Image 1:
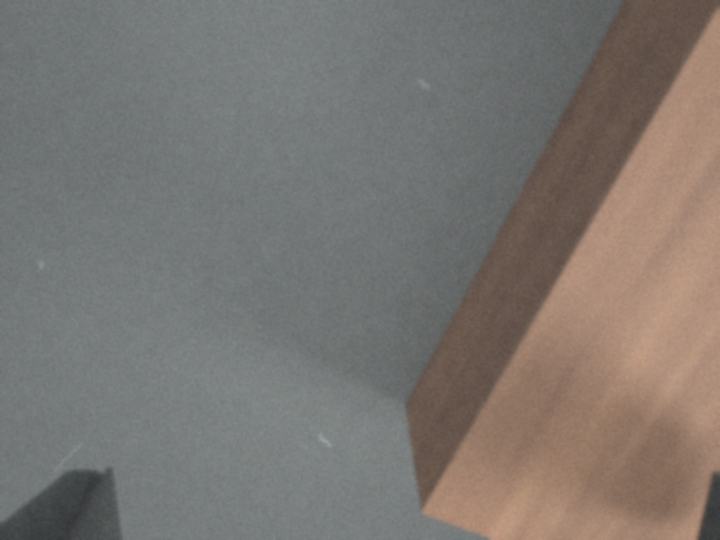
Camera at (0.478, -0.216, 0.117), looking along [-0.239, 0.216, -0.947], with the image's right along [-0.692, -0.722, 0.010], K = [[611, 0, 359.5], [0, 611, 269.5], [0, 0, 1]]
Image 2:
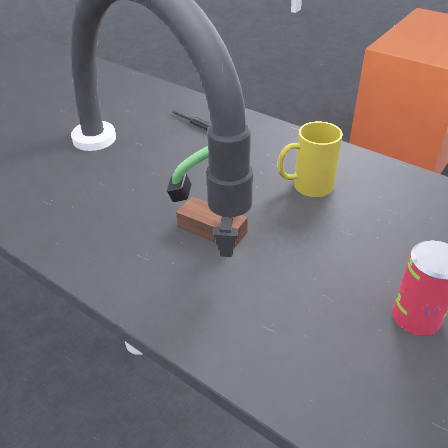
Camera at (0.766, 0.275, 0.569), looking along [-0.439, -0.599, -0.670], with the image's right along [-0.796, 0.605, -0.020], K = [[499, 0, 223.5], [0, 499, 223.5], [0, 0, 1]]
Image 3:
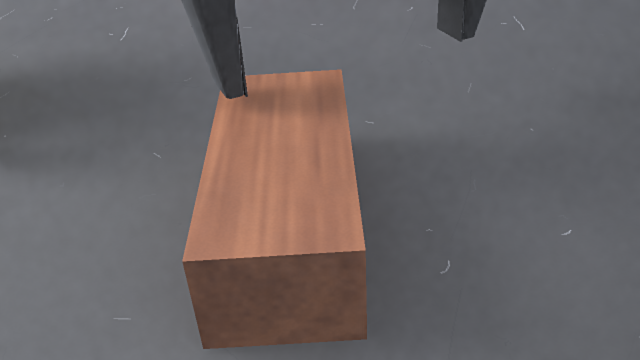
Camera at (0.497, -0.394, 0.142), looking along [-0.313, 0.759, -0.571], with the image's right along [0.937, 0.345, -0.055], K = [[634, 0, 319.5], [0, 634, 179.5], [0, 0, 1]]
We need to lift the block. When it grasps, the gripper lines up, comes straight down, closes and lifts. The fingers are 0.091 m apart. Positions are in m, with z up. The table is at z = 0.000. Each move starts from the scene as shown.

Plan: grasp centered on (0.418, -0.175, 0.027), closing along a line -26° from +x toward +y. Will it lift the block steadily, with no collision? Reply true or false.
false

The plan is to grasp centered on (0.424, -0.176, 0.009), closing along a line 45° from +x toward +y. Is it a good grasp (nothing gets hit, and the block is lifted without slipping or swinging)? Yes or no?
No

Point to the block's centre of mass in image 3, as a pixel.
(283, 186)
